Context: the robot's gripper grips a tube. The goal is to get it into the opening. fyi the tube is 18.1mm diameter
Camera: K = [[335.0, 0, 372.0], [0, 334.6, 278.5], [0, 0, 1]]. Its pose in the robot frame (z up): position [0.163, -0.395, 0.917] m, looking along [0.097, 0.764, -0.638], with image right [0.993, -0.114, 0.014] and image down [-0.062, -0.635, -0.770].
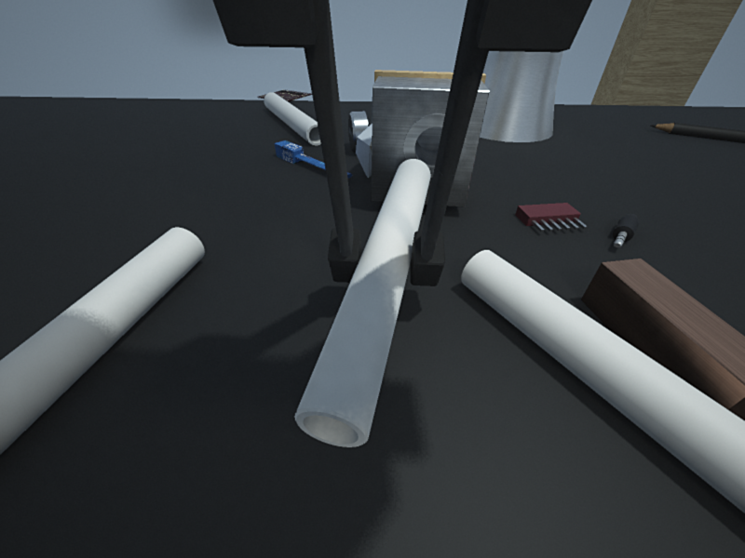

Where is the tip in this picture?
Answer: [413, 175]
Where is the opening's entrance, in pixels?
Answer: [434, 147]
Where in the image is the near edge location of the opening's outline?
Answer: [434, 126]
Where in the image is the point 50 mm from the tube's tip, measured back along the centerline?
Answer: [396, 226]
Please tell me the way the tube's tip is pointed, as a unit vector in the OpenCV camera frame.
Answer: [0.23, -0.66, 0.72]
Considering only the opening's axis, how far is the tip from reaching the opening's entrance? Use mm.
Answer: 4.7 mm
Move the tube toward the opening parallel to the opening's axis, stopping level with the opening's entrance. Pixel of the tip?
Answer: [413, 172]
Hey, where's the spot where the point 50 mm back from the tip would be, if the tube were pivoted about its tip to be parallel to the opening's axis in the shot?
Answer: [411, 223]
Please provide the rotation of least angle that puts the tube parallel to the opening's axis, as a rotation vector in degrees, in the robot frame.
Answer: [-3, 1, 7]
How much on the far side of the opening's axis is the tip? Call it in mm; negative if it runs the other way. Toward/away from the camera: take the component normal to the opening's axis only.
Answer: +12.2
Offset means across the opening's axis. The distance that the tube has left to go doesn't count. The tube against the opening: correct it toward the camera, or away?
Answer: toward the camera
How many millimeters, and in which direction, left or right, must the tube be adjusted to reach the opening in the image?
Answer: 11.2 mm, right
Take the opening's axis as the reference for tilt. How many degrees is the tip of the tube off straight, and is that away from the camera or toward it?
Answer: 1.9°, toward the camera
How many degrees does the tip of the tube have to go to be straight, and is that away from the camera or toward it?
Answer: 1.9°, away from the camera
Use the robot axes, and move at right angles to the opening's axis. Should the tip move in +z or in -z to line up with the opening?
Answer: +z
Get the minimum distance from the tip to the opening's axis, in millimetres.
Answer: 16.6 mm
